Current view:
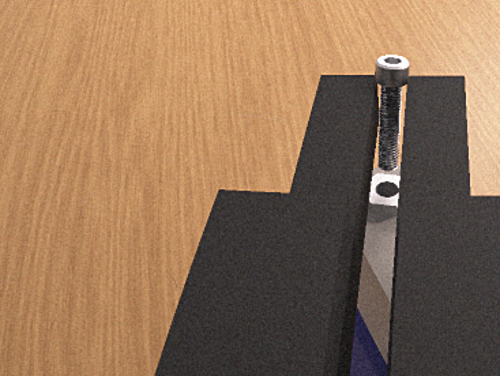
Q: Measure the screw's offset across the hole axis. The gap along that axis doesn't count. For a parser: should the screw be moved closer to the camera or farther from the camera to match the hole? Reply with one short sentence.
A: It should be moved closer to the camera.

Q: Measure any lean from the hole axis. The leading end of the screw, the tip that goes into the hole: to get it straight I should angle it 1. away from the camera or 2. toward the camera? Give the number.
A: 1
